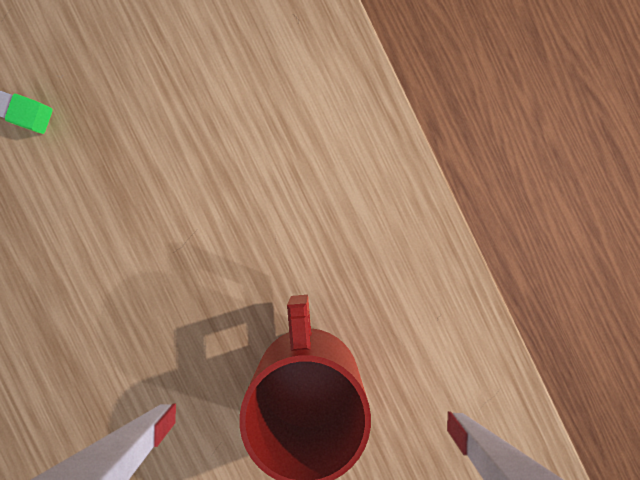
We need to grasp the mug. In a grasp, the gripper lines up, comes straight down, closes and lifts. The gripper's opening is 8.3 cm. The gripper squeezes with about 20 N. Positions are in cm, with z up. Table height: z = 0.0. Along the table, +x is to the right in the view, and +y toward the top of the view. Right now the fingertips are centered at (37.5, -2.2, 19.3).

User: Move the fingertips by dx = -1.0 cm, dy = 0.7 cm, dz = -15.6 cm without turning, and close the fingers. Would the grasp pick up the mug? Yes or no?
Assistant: Yes

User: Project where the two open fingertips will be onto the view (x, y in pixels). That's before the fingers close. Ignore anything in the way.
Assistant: (237, 307) and (363, 311)

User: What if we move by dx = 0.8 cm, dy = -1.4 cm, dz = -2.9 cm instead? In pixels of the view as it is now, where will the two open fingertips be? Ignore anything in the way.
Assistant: (222, 420) and (444, 426)

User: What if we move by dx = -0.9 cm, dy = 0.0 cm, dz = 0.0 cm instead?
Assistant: (147, 411) and (418, 419)

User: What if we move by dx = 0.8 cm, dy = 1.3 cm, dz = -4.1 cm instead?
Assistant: (229, 339) and (437, 345)
